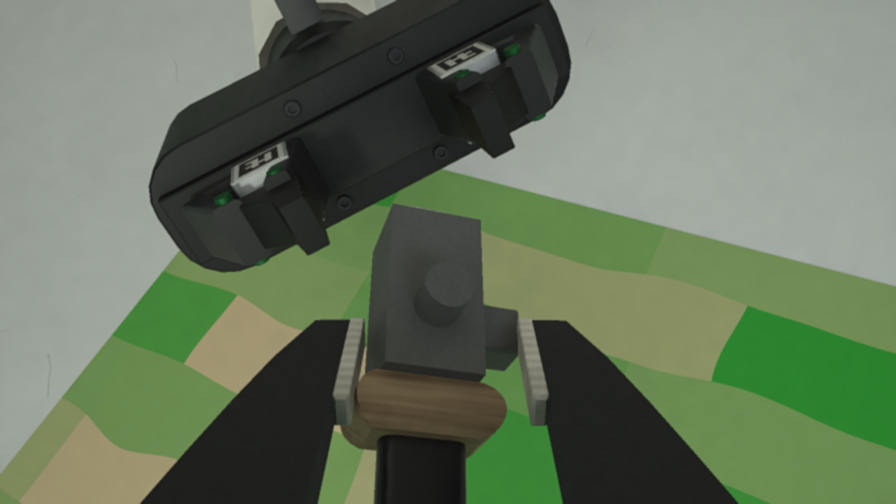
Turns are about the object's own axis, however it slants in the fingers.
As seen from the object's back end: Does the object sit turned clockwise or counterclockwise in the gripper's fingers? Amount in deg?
17° clockwise
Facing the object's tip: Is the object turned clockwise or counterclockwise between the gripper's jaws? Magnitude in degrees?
17° counterclockwise
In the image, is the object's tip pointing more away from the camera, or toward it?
away
